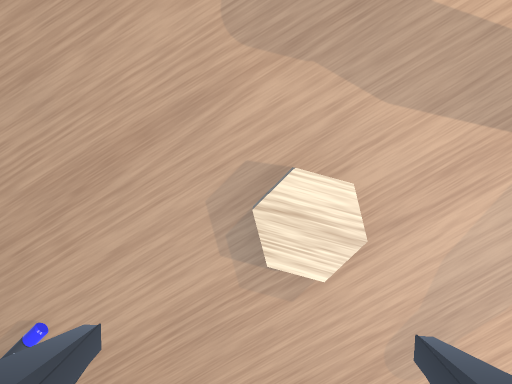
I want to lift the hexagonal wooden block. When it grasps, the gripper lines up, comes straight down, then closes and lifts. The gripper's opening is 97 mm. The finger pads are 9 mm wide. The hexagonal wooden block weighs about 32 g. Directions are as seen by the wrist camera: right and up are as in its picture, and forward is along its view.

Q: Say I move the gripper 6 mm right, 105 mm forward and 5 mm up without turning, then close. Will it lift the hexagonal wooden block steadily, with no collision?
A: No.

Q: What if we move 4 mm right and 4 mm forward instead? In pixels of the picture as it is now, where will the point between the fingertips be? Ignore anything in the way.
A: (268, 336)

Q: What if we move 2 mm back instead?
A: (256, 345)
